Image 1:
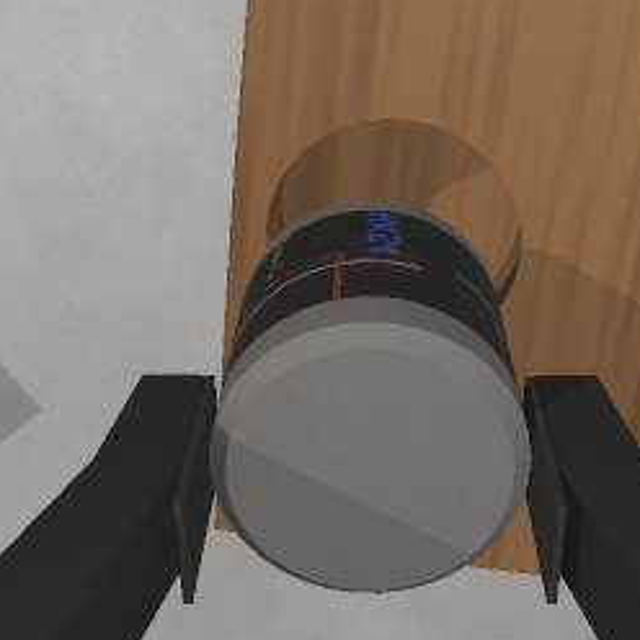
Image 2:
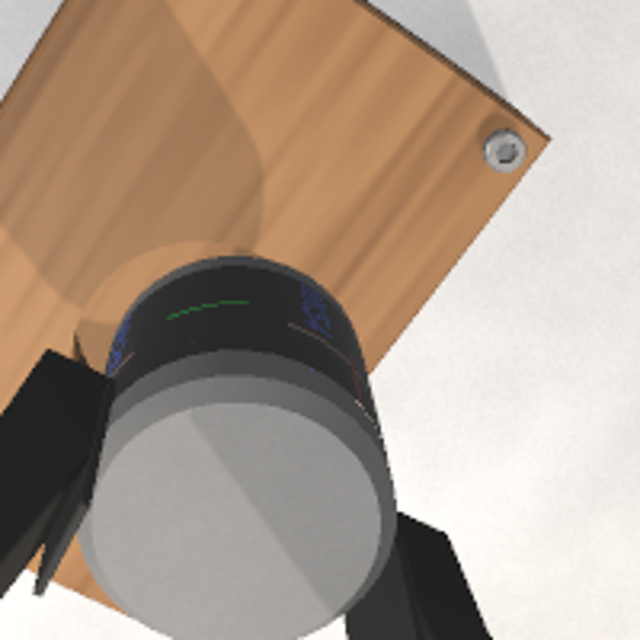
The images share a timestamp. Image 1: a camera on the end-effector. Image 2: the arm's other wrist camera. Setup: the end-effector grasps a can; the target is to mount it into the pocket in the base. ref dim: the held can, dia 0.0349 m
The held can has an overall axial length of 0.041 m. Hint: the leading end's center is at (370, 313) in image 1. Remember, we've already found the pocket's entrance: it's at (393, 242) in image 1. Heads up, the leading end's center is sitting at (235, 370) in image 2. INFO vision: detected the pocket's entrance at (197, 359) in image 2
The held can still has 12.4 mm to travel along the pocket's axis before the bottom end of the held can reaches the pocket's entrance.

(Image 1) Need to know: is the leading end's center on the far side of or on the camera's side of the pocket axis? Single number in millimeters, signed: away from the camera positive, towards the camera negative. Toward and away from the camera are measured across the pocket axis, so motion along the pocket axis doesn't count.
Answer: +6
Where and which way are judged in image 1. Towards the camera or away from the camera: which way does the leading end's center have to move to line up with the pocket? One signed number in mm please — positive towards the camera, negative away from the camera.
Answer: +6
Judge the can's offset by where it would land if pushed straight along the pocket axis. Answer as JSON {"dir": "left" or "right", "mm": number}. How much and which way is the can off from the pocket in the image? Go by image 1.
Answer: {"dir": "left", "mm": 1}
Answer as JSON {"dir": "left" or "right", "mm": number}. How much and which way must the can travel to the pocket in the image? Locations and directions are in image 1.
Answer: {"dir": "right", "mm": 1}
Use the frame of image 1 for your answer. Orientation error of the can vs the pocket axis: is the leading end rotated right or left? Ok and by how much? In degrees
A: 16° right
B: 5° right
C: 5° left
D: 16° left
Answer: C
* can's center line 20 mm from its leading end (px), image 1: (370, 382)
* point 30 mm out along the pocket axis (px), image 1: (373, 331)
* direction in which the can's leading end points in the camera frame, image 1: [-0.02, -0.45, 0.89]
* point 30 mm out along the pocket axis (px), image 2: (210, 465)
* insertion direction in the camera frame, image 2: [-0.10, -0.49, 0.87]
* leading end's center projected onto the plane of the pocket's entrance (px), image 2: (228, 332)
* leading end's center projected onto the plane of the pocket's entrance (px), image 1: (378, 278)
